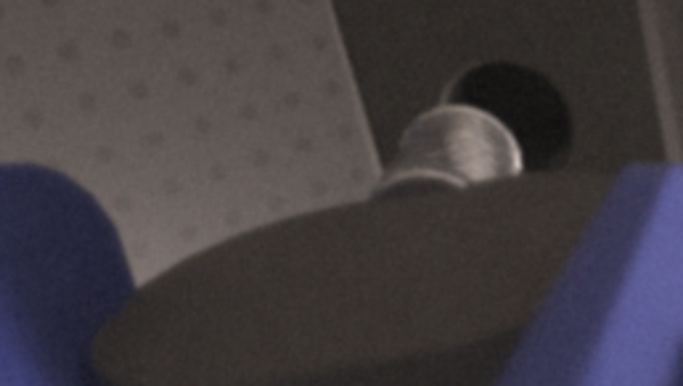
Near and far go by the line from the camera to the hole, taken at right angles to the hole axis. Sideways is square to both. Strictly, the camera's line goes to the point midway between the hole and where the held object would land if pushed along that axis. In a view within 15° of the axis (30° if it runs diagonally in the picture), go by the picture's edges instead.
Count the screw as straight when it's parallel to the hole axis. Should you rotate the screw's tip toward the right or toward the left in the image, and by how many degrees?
Toward the right, 3.2°
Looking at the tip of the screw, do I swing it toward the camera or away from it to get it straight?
Toward
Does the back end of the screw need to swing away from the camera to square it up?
Yes
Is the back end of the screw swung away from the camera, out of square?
No
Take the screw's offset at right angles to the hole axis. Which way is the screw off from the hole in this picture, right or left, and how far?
Left, 1.3 mm
